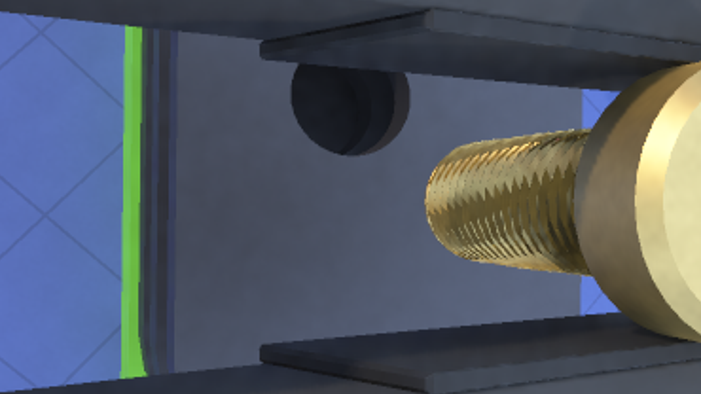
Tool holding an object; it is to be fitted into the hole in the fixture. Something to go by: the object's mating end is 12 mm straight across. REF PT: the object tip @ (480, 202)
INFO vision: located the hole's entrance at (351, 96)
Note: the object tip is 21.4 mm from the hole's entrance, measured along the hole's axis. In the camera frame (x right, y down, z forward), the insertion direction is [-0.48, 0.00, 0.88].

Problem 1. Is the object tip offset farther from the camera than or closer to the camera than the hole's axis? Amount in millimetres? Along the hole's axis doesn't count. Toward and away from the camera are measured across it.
Farther, 5.2 mm
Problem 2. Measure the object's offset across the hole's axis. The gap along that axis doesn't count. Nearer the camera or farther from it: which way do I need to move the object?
Nearer the camera.
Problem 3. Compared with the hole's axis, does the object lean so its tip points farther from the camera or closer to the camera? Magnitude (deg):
0°
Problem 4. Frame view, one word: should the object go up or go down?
up
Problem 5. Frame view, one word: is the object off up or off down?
down
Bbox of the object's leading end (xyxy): [424, 144, 533, 260]
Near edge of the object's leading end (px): (424, 211)
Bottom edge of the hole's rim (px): (361, 155)
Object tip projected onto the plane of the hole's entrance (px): (413, 202)
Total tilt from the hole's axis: 0°
